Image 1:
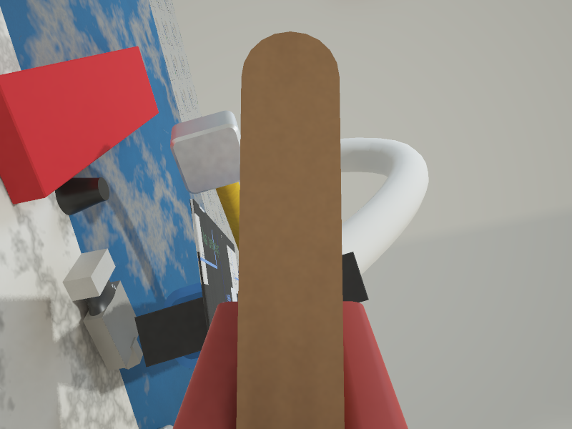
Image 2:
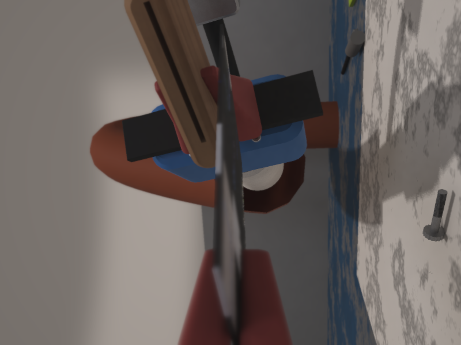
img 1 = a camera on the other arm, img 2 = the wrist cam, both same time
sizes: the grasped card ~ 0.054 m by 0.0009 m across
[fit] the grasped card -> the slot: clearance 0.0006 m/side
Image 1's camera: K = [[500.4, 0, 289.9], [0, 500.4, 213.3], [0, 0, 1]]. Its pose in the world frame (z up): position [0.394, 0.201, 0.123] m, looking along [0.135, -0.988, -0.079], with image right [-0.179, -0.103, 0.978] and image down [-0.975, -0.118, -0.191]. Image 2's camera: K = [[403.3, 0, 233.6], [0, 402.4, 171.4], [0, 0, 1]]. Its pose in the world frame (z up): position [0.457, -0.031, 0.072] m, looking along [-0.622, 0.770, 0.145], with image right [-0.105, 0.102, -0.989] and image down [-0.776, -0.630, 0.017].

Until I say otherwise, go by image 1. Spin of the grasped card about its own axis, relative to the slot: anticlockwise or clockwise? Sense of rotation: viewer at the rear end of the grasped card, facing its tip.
clockwise
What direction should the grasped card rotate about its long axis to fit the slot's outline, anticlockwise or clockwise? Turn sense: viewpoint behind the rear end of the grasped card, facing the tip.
anticlockwise
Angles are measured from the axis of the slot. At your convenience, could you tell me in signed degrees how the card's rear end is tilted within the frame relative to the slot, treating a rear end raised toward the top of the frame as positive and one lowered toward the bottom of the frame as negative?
-3°
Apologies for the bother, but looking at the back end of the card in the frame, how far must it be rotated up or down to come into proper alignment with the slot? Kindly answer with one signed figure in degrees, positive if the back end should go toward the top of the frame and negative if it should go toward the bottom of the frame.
+3°
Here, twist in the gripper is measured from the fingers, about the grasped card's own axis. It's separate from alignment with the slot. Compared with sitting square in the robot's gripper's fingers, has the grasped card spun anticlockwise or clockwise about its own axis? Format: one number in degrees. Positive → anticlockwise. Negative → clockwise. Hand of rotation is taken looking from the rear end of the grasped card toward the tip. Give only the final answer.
7
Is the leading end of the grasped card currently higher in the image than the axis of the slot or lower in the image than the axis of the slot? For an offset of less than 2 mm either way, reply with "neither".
lower
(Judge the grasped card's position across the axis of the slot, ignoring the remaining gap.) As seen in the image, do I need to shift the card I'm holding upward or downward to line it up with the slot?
upward
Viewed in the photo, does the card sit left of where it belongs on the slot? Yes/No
Yes
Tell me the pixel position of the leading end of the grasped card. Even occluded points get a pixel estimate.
[206, 314]
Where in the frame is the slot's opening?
[282, 274]
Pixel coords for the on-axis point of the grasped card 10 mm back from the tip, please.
[213, 314]
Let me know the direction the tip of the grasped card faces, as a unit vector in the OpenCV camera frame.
[0.00, -0.19, -0.98]
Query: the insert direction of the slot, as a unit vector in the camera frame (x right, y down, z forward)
[0.00, -0.14, -0.99]
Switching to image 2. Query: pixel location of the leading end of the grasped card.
[232, 102]
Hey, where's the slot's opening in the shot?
[178, 80]
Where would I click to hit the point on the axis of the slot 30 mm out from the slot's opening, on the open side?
[167, 125]
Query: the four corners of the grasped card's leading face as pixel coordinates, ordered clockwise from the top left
[220, 28], [223, 28], [241, 159], [239, 159]
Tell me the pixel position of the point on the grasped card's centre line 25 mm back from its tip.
[233, 147]
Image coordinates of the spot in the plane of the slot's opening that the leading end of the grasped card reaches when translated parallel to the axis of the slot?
[232, 89]
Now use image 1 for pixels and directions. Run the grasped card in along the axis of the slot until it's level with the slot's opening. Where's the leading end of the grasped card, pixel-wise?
[199, 317]
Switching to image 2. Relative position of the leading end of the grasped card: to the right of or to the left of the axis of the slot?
right
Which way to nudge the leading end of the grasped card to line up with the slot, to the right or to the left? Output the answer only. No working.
left
